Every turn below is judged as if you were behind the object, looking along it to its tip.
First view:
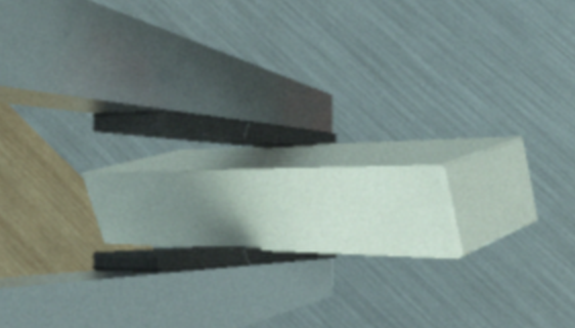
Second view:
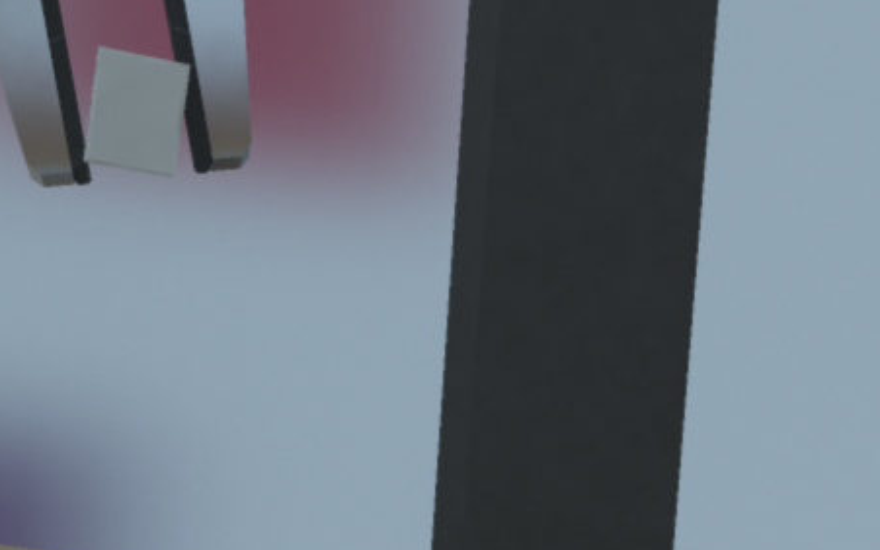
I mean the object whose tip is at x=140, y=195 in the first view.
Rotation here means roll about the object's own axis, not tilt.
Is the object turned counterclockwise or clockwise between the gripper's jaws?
counterclockwise

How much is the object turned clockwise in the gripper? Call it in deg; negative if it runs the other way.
-17

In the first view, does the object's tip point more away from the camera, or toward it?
away
